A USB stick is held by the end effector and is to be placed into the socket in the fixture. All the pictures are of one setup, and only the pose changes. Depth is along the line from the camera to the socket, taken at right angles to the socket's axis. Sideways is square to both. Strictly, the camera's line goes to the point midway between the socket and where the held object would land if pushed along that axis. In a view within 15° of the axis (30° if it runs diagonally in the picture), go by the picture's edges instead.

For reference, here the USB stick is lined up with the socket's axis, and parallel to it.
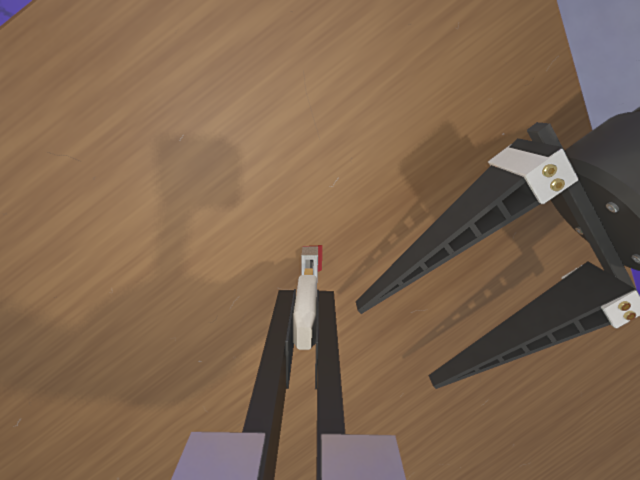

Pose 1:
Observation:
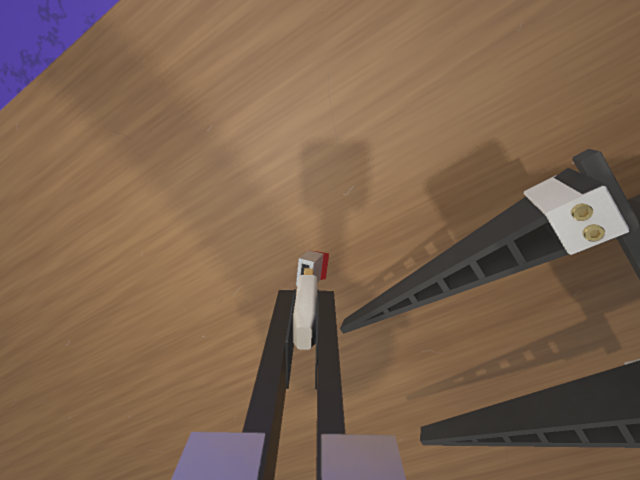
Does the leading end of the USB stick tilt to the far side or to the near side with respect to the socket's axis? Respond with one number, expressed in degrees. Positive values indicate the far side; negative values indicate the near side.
11.9
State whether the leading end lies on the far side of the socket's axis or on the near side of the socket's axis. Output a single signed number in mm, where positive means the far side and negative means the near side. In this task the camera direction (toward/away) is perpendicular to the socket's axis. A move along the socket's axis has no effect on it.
-3.2
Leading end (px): (308, 278)
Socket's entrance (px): (304, 274)

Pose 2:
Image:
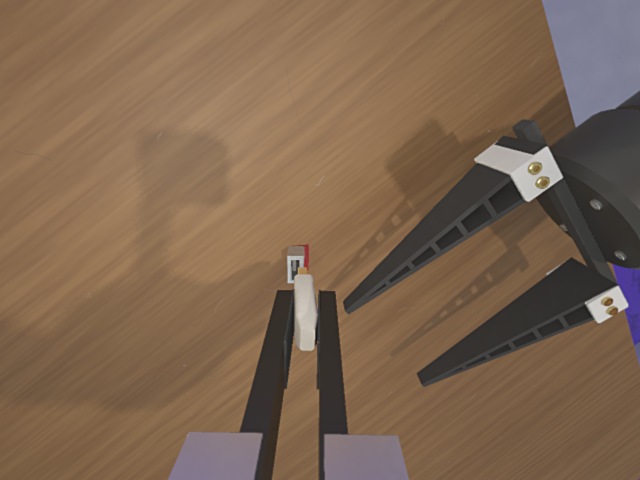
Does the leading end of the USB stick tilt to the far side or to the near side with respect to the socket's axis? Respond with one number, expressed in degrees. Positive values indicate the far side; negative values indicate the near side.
-0.8
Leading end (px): (301, 277)
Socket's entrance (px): (295, 270)
